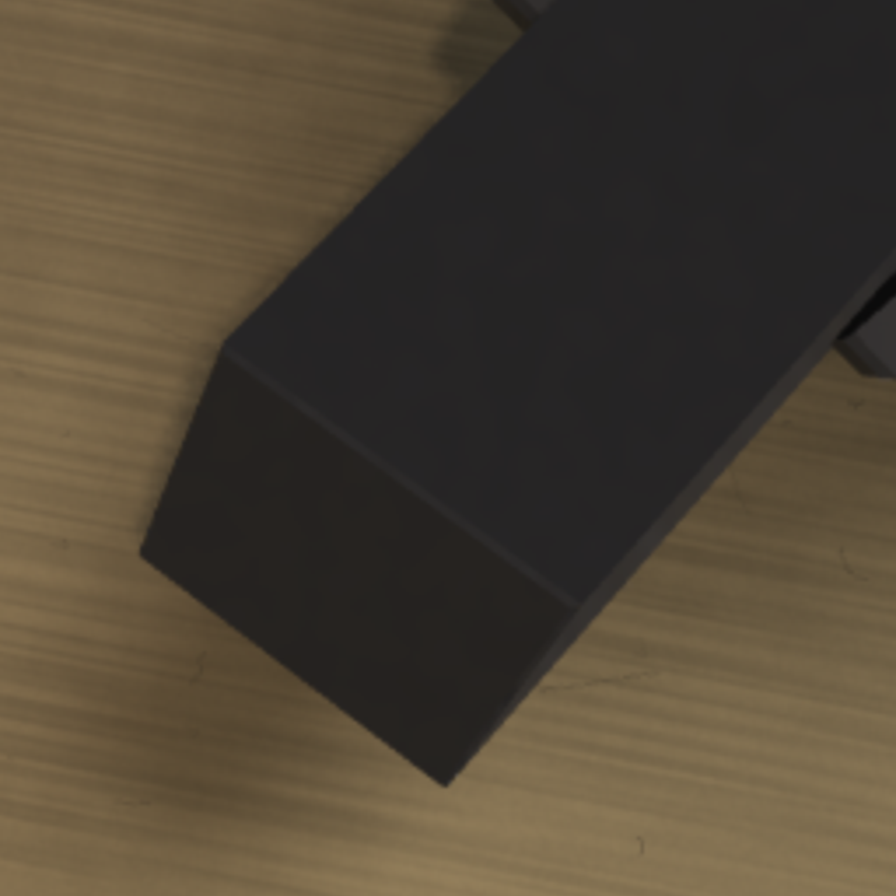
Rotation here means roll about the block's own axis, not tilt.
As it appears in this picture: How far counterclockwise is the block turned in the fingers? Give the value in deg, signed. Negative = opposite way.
16
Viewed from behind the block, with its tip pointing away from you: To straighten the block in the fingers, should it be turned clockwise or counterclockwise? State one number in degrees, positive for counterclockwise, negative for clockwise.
16
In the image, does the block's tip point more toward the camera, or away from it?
toward
